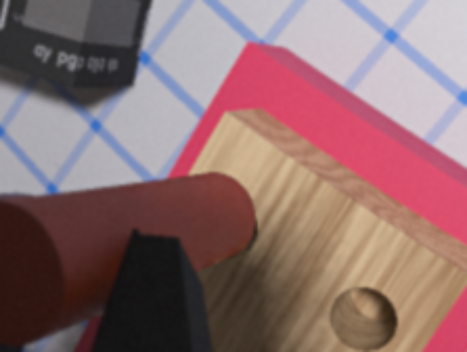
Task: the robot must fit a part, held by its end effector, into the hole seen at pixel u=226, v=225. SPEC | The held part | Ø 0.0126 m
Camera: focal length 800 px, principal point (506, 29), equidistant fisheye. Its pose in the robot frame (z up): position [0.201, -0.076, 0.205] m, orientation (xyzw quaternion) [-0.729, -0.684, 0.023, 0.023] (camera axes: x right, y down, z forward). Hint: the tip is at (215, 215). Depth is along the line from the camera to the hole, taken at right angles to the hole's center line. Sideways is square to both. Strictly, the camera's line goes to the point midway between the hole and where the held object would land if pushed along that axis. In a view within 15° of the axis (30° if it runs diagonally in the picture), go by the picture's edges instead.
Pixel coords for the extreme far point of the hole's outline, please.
(198, 238)
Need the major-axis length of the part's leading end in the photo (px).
87
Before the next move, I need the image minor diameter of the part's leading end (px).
78
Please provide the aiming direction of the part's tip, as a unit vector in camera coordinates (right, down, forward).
[0.00, 0.12, 0.99]
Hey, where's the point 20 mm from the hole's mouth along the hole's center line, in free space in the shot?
(187, 244)
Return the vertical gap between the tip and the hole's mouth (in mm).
40.4
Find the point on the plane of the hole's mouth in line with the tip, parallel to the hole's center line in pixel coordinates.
(288, 182)
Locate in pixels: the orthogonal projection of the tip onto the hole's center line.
(137, 269)
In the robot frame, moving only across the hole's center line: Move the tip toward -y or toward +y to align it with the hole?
-y
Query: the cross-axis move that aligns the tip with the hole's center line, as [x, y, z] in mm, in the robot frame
[8.3, -13.8, 0.0]
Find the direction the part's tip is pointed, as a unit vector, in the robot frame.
[0.05, 0.00, -1.00]
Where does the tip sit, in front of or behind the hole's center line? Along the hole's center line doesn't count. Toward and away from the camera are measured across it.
in front
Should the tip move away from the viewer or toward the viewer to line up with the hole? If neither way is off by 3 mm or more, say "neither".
away
